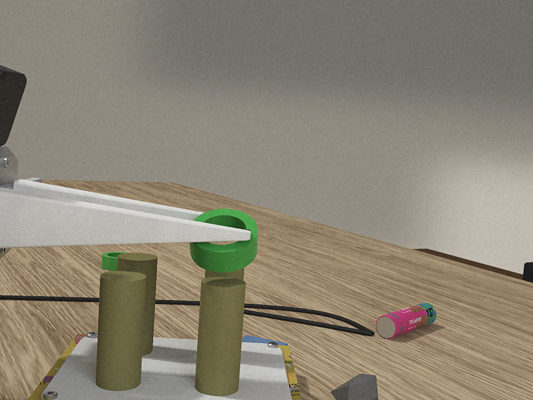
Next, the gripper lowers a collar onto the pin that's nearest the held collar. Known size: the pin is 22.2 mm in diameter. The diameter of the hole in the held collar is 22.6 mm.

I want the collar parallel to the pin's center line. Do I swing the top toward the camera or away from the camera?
Away
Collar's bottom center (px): (223,250)
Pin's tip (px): (223,281)
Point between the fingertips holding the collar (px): (249,230)
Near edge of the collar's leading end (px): (224,273)
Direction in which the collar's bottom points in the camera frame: [-0.01, 0.80, 0.60]
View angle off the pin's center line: 76.7°
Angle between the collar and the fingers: 85.0°
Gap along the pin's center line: 16.0 mm
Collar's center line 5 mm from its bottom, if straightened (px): (224,240)
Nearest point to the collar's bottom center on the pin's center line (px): (225,250)
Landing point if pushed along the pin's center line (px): (221,281)
